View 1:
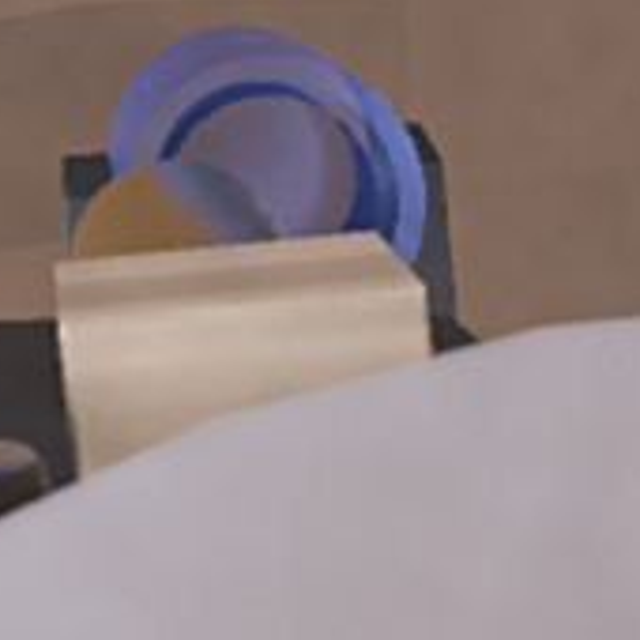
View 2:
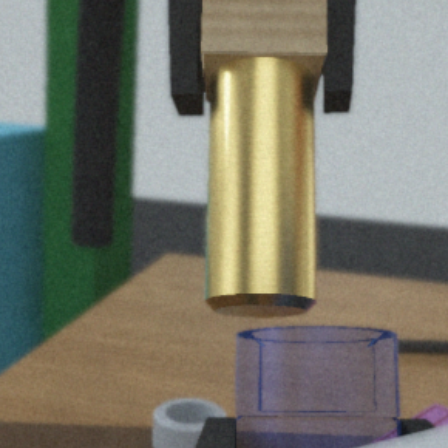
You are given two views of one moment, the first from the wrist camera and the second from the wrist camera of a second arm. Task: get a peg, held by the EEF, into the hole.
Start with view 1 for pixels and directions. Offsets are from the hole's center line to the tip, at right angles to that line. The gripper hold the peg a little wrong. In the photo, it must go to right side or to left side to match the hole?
Right side
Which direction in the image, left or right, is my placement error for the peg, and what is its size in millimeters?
Left, 11.3 mm
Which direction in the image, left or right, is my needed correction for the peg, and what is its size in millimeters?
Right, 11.3 mm
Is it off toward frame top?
No
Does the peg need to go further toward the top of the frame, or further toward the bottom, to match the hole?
Further toward the top
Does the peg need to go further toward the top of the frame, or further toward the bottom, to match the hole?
Further toward the top
